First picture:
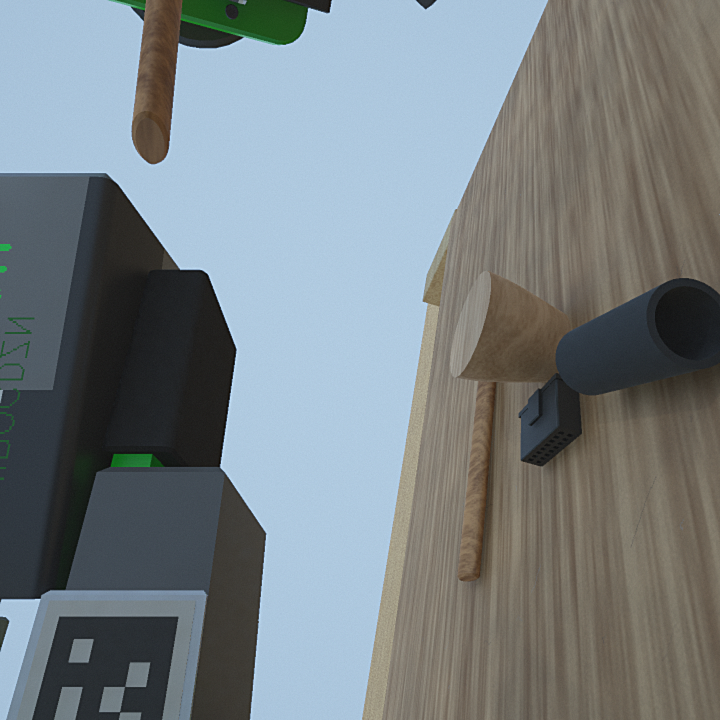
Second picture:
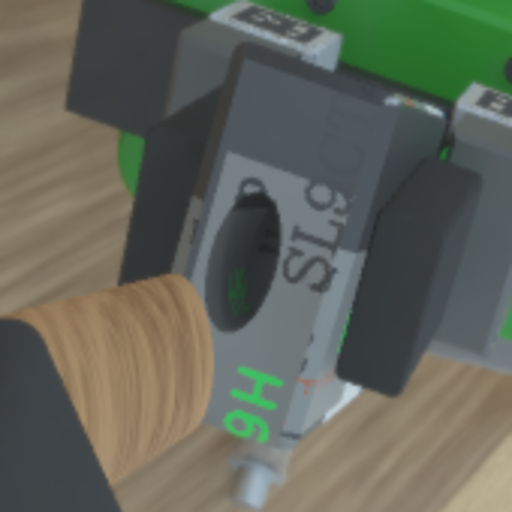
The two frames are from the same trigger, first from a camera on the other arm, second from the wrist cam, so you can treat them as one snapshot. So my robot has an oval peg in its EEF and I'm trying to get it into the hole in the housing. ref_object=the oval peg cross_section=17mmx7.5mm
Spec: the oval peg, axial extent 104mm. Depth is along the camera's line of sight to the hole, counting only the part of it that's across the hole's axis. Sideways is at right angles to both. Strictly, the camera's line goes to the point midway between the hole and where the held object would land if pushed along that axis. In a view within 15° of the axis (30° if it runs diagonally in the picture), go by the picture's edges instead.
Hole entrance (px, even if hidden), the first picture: (129, 252)
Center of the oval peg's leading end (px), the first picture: (150, 142)
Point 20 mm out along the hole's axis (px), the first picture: (142, 159)
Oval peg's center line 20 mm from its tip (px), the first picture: (158, 66)
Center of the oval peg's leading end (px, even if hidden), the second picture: (179, 354)
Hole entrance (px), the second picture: (243, 262)
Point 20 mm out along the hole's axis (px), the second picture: (200, 272)
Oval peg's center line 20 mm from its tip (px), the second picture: (126, 378)
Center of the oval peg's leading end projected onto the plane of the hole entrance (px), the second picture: (245, 328)
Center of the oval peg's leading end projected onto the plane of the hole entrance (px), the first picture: (132, 270)
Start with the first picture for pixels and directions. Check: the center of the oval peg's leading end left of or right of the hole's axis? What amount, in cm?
Right, 0.1 cm
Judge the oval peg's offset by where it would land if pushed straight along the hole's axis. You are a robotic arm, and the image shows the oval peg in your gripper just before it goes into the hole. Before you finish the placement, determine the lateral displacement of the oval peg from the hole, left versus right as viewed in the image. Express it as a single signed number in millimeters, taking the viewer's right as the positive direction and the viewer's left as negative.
+1 mm
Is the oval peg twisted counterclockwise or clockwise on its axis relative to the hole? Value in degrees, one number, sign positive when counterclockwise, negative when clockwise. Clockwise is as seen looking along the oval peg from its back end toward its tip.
18.3
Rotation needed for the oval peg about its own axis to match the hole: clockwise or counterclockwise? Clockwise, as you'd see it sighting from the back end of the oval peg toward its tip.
Clockwise
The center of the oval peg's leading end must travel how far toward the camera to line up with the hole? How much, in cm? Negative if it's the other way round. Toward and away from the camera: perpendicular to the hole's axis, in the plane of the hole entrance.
0.8
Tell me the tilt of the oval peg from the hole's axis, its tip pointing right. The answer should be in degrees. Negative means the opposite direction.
1.5
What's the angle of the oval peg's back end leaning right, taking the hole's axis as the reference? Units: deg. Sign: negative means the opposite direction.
-1.5
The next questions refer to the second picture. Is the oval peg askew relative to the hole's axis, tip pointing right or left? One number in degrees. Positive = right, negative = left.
-1.5
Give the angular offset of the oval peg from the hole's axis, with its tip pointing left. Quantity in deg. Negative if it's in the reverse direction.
1.5
